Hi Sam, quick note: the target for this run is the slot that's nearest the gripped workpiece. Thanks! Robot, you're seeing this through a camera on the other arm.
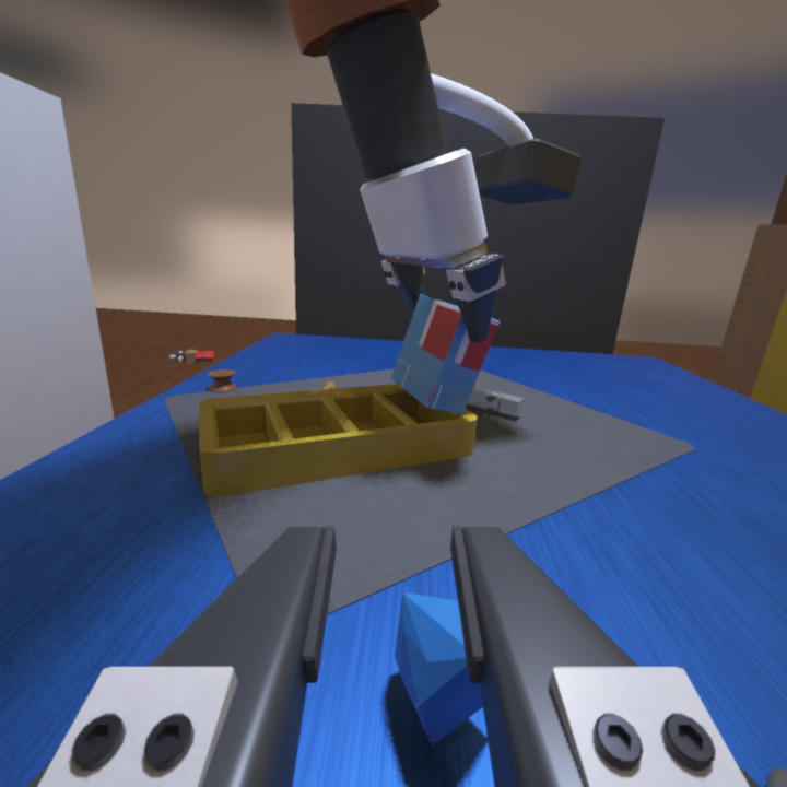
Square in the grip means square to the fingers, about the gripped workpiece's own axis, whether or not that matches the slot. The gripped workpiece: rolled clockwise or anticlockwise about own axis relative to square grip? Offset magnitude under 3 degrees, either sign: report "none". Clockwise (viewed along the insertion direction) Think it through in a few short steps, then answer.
Across its leading end, its midline runs from (407, 392) to (440, 399)
Square in the fingers, that would run from (407, 392) to (440, 399)
So it's rolled about 0°
=> none

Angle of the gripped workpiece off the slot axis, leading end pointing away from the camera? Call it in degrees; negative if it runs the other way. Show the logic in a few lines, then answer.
If it were straight, the gripped workpiece would be seen about 72° from end-on
It's seen about 78° from end-on
Its top leans 78 - 72 = 6° further from the camera, so its leading end points nearer to the camera
=> -6

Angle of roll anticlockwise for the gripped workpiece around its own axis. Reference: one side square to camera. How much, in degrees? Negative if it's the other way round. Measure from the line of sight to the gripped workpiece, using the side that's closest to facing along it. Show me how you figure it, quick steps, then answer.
Across its leading end, its midline runs from (407, 392) to (440, 399)
Square to the camera, that would run from (406, 389) to (442, 402)
So it's rolled about 33° anticlockwise
=> 33

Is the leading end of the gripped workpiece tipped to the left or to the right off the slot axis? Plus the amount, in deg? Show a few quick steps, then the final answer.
Leading end at (424, 395)
50 mm back along its center line: (449, 328)
If it were straight, that would be at (430, 325)
The difference has a component of 19.8 px to the right
At about 1.49 px/mm, that's 19.8 / 1.49 = 13.3 mm
Its top leans asin(13.3 / 50) = 15° that way, so its leading end points to the left
=> 15 degrees left

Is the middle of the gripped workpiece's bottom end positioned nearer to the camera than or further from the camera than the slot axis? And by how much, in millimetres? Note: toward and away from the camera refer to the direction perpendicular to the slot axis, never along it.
Unclear from this view: somewhere between 4.0 mm nearer and 6.0 mm further. A closer look or another angle would help.

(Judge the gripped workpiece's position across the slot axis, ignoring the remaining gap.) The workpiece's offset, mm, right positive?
3.3 mm

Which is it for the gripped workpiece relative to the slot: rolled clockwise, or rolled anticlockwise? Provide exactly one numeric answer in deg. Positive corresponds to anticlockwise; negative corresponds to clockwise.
0

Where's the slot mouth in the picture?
(419, 404)

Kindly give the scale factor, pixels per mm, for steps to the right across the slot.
1.4

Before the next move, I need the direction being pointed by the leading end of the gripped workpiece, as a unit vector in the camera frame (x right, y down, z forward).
[-0.32, 0.92, 0.22]

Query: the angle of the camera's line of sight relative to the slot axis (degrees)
70

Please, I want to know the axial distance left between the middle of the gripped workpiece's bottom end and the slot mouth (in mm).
5.1

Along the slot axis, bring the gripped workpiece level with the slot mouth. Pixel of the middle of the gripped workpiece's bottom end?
(423, 402)

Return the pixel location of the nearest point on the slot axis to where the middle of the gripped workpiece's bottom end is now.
(419, 397)
